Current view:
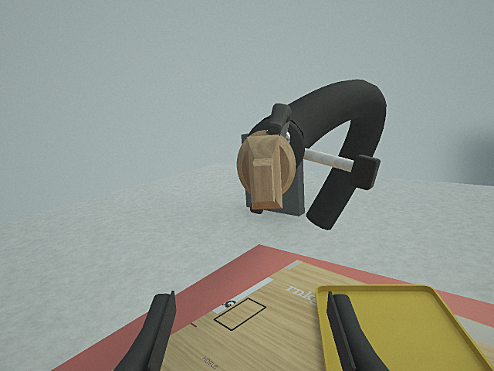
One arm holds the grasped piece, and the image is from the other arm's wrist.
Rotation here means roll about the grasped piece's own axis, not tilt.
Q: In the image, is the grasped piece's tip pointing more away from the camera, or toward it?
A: Toward
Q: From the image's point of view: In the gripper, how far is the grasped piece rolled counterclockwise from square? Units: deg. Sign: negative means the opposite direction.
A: 16
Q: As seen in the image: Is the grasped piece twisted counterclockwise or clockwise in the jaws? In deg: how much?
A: 16 deg counterclockwise
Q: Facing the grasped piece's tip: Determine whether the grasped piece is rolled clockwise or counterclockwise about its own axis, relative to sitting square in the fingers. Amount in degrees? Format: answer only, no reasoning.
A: 16 deg counterclockwise
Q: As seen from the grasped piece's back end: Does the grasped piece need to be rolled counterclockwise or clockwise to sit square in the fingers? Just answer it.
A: Counterclockwise
